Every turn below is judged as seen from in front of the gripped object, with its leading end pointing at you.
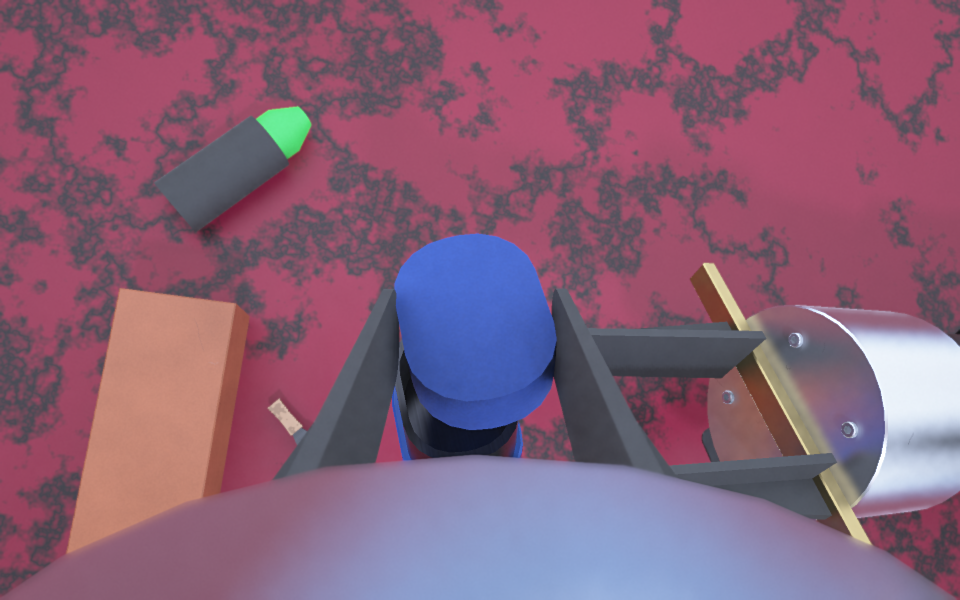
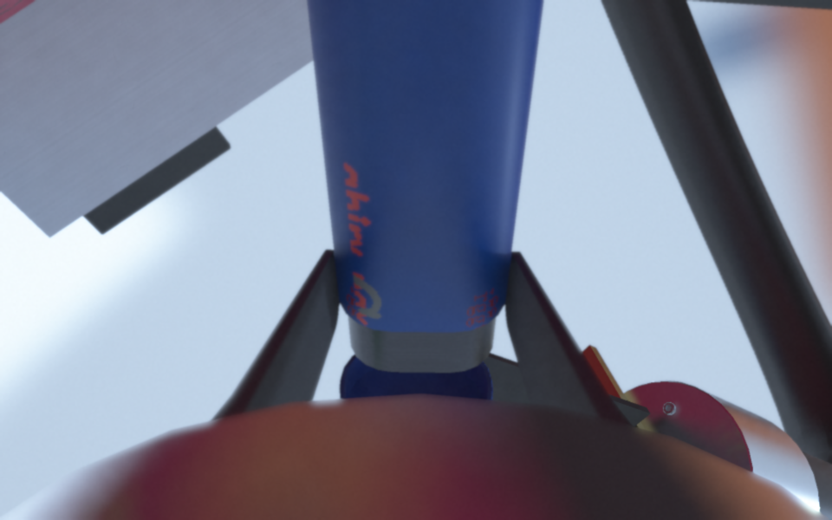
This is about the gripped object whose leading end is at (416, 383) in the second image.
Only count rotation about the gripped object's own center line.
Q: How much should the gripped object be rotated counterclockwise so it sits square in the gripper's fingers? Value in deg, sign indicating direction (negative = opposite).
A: 12.4
